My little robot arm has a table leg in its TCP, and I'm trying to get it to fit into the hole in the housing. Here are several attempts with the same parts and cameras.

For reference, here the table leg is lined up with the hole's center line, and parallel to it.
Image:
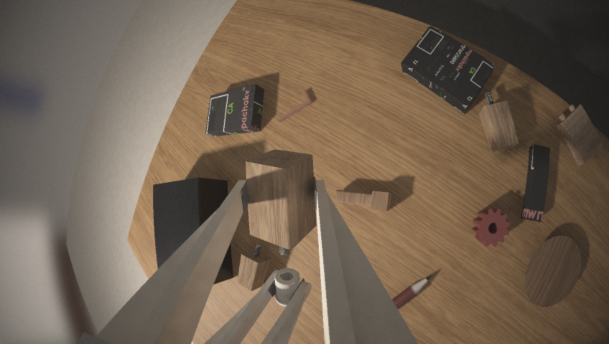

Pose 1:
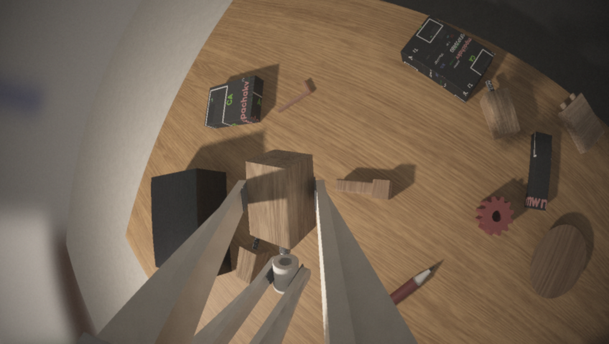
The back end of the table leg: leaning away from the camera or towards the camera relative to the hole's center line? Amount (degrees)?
0 deg

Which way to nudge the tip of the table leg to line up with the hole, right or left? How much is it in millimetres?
0.3 mm left

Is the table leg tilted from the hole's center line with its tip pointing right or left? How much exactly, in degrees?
0 deg

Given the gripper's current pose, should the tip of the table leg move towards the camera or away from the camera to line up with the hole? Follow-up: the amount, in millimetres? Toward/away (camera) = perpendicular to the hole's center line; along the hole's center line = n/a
0.2 mm away

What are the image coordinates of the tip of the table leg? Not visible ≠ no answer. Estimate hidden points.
[285, 251]

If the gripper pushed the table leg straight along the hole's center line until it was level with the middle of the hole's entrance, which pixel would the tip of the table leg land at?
[285, 261]

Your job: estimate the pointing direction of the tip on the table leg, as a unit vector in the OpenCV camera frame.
[0.01, 0.94, 0.34]

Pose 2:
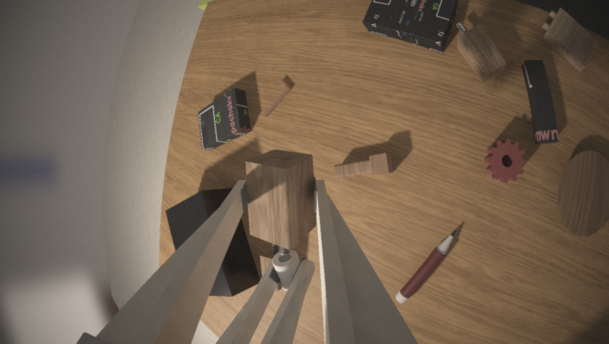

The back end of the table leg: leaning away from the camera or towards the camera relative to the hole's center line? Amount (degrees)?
5 deg towards

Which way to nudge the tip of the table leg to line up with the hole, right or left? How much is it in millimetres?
2.0 mm left

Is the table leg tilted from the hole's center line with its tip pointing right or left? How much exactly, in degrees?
15 deg left

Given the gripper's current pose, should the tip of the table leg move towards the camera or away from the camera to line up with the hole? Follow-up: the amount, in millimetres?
0.7 mm towards

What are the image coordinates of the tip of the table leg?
[285, 251]

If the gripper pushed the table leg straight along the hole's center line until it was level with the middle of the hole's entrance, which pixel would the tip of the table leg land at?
[287, 255]

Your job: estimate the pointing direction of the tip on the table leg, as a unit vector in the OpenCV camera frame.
[0.01, 0.94, 0.34]

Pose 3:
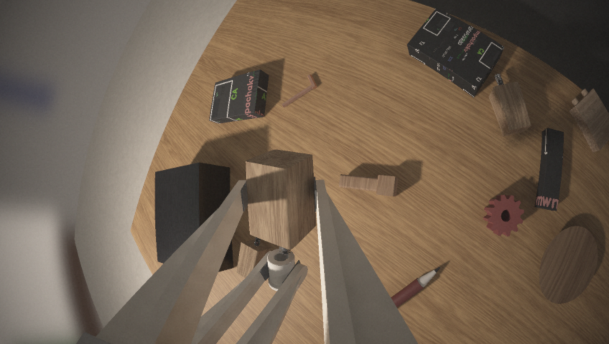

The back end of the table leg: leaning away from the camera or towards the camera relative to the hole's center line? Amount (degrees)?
0 deg

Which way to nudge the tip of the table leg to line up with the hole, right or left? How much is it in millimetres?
3.2 mm left

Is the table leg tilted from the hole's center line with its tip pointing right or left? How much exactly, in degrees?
0 deg

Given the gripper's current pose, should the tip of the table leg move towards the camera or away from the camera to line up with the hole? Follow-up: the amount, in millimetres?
4.3 mm towards

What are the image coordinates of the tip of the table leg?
[285, 251]

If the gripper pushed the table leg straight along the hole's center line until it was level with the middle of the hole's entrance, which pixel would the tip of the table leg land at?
[285, 252]

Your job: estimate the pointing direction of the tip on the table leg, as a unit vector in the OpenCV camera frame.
[0.01, 0.94, 0.34]

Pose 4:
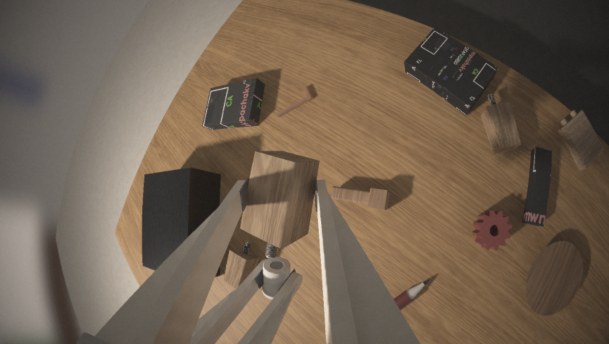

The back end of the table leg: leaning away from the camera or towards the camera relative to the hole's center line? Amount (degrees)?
5 deg away

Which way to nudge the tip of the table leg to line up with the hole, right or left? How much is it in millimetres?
3.7 mm right

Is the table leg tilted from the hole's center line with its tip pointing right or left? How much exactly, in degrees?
9 deg left

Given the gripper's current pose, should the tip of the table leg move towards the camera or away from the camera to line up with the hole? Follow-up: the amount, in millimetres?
1.0 mm towards

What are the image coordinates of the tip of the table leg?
[270, 255]

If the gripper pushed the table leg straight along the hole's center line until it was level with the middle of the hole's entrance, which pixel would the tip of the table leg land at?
[271, 263]

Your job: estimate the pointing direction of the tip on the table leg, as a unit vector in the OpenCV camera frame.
[-0.19, 0.96, 0.18]

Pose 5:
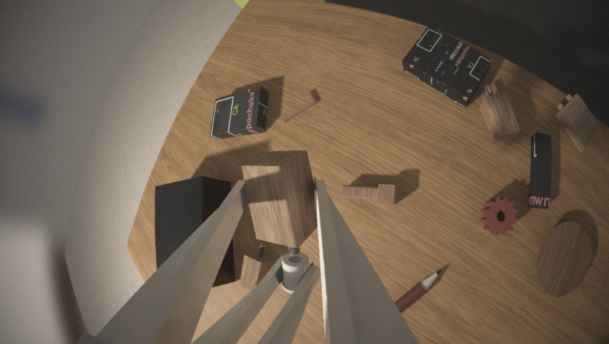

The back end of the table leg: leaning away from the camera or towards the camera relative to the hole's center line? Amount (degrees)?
2 deg towards

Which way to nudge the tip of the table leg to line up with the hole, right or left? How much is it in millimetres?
0.3 mm right

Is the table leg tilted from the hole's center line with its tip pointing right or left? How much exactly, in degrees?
8 deg right

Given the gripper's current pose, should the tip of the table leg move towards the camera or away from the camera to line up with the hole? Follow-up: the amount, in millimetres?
1.8 mm away

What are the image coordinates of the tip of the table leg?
[294, 252]

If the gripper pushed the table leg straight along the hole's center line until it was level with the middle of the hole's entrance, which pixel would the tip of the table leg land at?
[295, 260]

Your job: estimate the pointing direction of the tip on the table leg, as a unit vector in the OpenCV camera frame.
[0.16, 0.94, 0.31]

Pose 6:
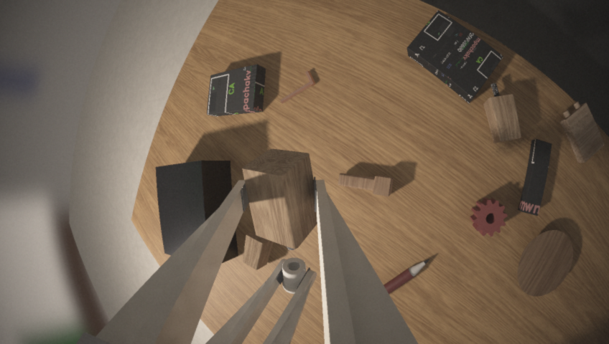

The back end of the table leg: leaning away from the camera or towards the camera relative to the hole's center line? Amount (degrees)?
1 deg away

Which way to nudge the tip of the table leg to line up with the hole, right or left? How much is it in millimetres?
0.2 mm right

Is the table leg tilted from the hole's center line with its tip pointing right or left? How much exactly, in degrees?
6 deg right

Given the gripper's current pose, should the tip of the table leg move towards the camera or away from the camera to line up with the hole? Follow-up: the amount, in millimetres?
4.2 mm away

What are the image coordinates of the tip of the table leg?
[292, 246]

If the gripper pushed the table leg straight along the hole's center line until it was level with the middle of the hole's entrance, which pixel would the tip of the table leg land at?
[293, 269]

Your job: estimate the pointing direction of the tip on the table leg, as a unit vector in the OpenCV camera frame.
[0.11, 0.88, 0.46]

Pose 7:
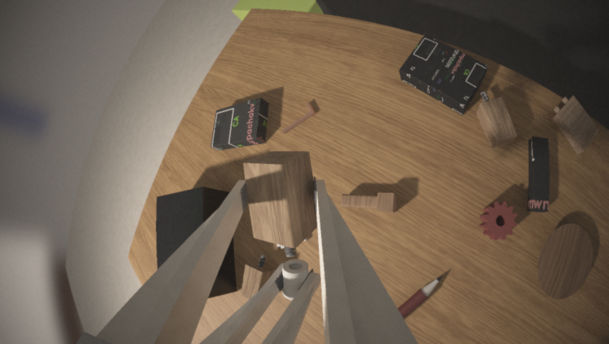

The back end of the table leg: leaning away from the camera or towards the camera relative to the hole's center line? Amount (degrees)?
3 deg towards

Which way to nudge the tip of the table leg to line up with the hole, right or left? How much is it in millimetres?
2.3 mm right

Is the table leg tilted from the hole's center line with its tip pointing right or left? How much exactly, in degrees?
5 deg right

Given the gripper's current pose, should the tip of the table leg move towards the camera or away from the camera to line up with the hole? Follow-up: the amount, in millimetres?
3.0 mm away

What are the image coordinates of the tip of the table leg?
[291, 253]

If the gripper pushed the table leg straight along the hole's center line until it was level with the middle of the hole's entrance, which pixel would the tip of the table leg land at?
[292, 268]

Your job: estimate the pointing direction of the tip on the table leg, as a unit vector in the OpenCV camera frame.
[0.11, 0.95, 0.28]
